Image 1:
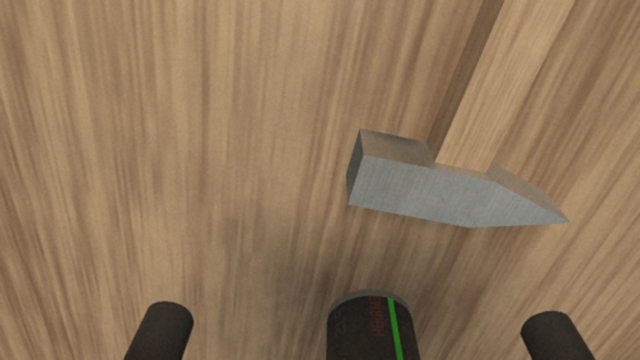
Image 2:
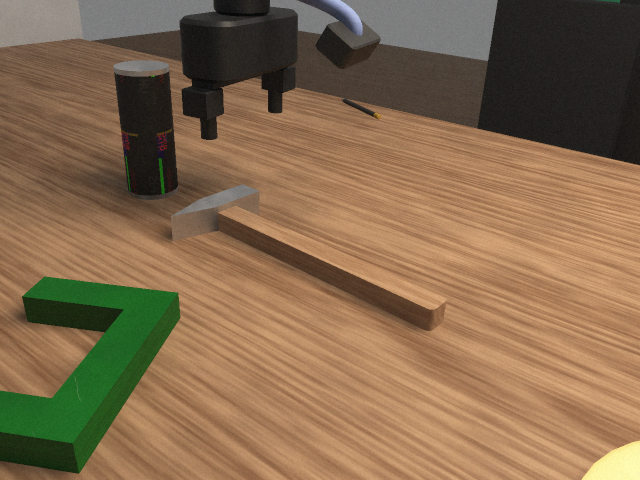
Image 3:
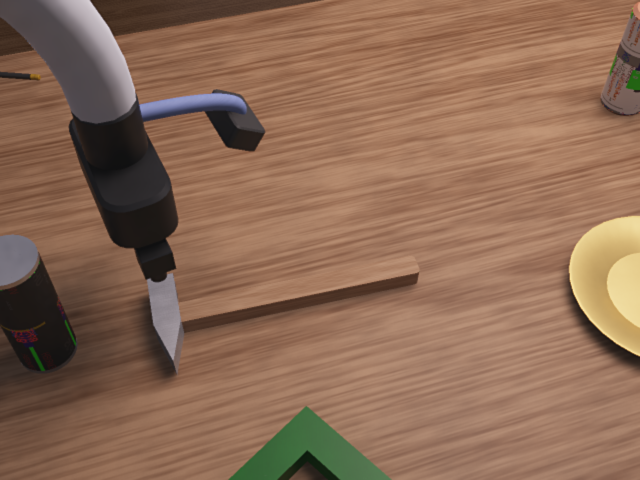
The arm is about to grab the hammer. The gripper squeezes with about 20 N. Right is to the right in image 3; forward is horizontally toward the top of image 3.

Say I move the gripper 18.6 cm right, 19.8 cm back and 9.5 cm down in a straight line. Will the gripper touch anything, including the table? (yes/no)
yes
